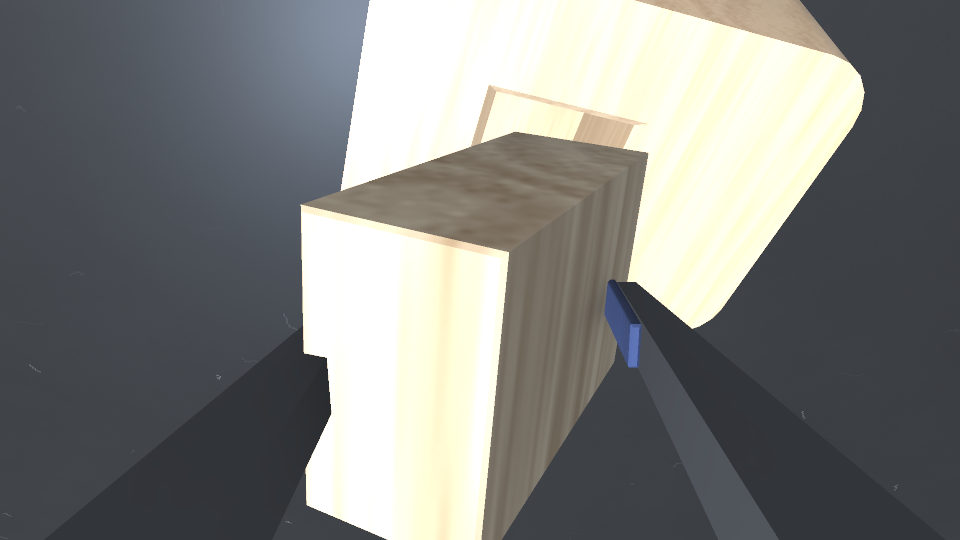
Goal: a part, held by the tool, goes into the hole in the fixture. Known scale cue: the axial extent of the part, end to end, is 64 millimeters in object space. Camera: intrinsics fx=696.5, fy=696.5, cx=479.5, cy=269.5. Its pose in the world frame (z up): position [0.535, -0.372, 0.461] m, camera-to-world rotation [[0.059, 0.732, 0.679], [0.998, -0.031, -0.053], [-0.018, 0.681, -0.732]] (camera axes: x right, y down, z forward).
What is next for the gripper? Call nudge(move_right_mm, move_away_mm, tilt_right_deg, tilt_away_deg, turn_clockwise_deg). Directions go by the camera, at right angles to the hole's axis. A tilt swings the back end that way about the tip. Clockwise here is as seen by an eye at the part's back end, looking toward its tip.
nudge(-6.1, -0.2, 21, 26, 15)

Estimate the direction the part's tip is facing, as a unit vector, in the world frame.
[0.39, 0.39, -0.84]

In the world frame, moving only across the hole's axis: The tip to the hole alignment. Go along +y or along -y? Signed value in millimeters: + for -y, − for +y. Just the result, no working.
6

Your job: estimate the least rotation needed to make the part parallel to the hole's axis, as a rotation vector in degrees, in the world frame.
[-24, 23, 0]

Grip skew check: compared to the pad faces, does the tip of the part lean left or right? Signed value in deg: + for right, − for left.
24

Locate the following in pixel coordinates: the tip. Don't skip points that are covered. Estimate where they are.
[566, 248]

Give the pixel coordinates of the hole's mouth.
[532, 203]

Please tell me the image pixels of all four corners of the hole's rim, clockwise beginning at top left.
[496, 96], [635, 130], [560, 288], [444, 264]

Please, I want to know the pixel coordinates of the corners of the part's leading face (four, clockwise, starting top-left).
[518, 134], [645, 154], [612, 357], [500, 326]

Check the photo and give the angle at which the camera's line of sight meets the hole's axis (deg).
38°

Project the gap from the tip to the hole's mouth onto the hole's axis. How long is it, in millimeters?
15 mm

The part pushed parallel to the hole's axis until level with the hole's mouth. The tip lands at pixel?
[561, 201]
